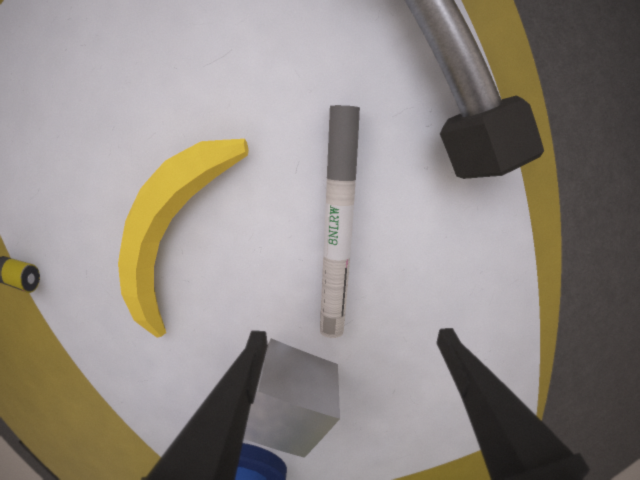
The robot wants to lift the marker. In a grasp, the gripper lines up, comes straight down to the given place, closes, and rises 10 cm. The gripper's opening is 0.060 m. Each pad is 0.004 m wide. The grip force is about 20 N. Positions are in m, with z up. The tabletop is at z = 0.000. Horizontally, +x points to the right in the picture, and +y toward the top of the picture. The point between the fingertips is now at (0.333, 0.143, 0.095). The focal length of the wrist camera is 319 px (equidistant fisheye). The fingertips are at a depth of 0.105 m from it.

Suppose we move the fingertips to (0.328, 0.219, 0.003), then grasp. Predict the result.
It's held firmly, and lifts cleanly.

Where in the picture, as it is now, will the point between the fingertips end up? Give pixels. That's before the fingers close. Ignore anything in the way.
(334, 118)

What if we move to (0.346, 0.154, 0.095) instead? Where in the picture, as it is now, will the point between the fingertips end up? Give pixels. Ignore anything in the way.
(394, 312)

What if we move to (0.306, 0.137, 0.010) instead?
(295, 260)

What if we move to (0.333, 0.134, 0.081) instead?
(350, 337)

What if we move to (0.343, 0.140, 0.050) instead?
(366, 288)

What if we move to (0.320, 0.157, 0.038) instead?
(319, 246)

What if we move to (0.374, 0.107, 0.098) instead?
(444, 407)
